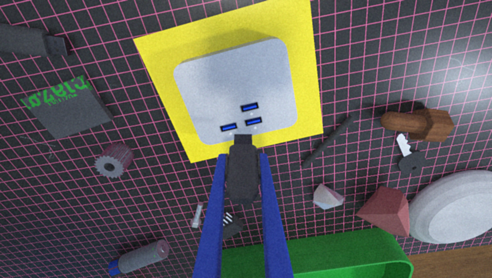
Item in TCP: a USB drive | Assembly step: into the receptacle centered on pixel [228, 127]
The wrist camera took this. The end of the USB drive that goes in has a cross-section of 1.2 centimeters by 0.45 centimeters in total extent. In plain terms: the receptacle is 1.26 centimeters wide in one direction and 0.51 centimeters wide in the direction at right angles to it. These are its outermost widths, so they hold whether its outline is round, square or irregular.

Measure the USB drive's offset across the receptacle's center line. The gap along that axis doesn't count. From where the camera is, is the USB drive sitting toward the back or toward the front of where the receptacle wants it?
front
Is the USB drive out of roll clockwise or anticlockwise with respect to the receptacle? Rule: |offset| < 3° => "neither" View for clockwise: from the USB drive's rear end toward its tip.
clockwise
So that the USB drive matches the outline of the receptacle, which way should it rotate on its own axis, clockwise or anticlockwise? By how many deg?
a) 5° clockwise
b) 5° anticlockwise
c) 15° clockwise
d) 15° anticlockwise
d
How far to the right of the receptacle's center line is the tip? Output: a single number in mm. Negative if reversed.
10.7
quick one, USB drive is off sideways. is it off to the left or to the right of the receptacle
to the right
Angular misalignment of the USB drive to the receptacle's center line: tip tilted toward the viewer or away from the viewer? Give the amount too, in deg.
12° toward
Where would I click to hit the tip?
[243, 136]
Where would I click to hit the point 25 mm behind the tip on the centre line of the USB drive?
[242, 164]
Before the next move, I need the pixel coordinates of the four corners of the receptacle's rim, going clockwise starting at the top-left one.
[219, 126], [235, 122], [237, 128], [221, 132]
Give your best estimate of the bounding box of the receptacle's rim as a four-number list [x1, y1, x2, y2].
[219, 122, 237, 132]
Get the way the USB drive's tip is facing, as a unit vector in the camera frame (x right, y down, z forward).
[-0.01, -0.67, 0.74]
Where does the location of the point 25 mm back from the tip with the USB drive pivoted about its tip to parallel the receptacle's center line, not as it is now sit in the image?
[243, 157]
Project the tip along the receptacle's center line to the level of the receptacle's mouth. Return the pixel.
[243, 124]
